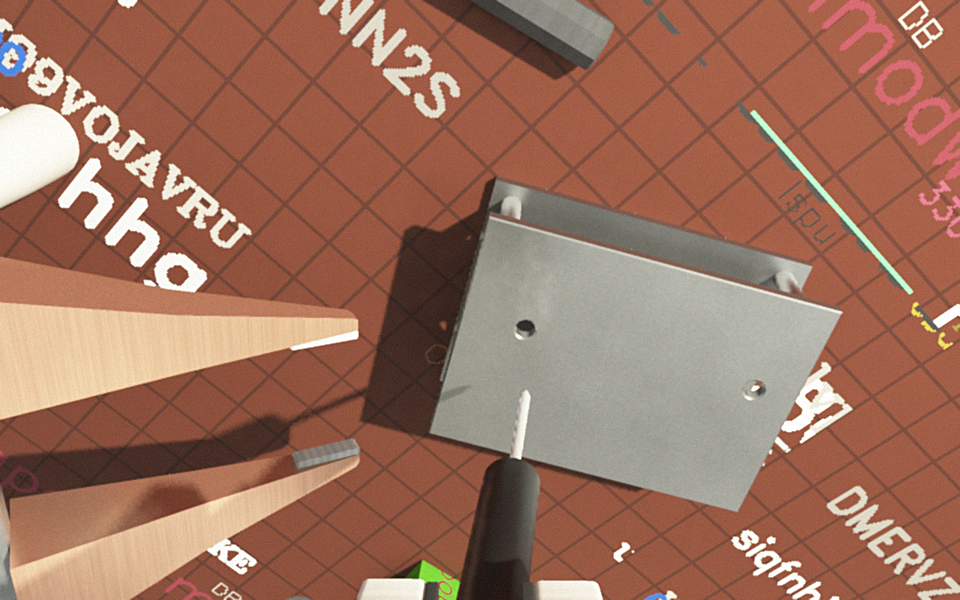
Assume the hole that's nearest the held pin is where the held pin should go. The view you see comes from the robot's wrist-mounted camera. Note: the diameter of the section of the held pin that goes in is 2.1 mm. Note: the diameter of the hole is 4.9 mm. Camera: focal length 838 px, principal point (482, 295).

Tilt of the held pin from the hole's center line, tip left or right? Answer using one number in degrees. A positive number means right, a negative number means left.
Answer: 3

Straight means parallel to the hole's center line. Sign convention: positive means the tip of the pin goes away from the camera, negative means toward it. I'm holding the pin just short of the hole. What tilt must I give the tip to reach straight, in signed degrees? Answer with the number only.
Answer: -7

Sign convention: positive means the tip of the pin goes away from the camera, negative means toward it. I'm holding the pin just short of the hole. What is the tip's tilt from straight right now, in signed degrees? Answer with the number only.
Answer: 7

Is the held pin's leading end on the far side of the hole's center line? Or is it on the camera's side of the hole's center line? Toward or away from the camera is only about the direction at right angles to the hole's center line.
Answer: Far side

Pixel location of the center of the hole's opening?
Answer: (525, 329)

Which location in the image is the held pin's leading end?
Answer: (526, 390)

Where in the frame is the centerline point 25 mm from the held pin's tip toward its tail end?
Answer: (517, 445)

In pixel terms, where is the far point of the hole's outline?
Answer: (524, 338)

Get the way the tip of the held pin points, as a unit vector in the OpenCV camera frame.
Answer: [0.12, -0.33, 0.94]

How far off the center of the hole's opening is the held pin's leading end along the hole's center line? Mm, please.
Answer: 16.2 mm

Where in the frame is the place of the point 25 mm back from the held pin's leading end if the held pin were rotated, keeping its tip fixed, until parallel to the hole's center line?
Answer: (522, 459)

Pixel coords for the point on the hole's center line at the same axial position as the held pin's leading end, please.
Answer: (523, 364)

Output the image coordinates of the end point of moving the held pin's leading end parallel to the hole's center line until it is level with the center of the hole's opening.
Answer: (528, 353)
